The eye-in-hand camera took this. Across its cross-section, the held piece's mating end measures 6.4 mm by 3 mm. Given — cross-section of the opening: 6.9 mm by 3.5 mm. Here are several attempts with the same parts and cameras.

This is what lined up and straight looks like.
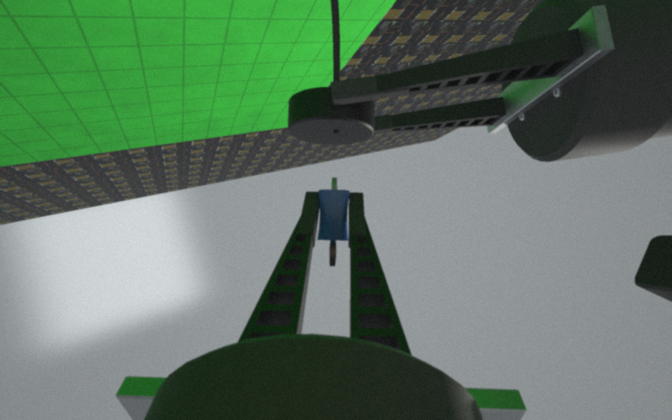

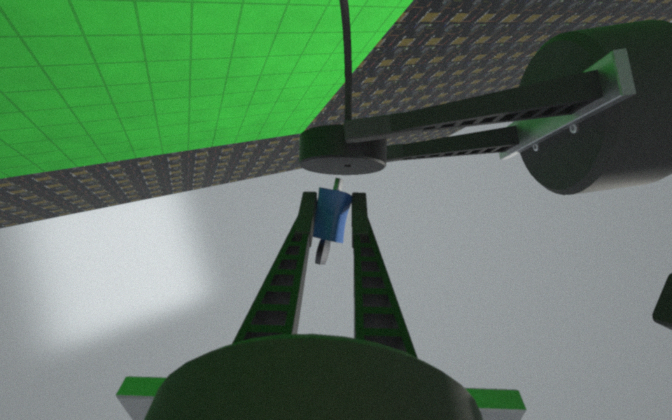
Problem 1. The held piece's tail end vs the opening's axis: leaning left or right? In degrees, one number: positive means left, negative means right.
12
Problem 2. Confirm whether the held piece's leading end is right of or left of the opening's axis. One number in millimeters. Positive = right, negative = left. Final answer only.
-4.1
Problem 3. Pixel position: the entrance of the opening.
(347, 165)
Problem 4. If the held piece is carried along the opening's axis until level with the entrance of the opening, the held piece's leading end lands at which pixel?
(339, 165)
